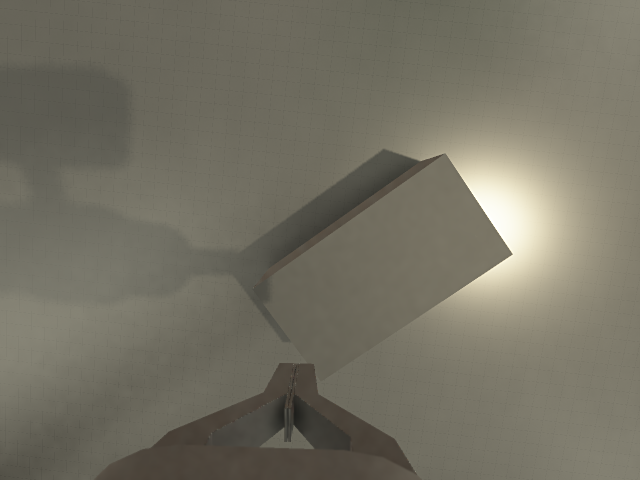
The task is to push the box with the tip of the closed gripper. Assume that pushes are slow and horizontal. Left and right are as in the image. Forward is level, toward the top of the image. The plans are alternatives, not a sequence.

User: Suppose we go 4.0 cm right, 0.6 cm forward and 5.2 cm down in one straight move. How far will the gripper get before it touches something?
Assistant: All the way

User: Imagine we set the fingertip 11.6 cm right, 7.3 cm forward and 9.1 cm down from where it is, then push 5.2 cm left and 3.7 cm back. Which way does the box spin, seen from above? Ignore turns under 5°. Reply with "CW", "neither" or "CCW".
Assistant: neither

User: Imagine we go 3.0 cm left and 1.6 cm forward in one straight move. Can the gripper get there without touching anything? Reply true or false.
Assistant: true
